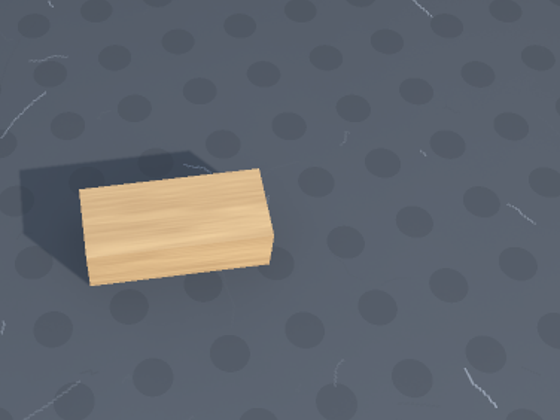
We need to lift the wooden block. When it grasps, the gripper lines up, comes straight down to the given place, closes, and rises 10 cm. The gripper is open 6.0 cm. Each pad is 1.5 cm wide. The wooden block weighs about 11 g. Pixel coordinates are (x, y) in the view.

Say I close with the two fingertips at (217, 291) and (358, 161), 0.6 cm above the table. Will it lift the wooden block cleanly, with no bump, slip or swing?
No.
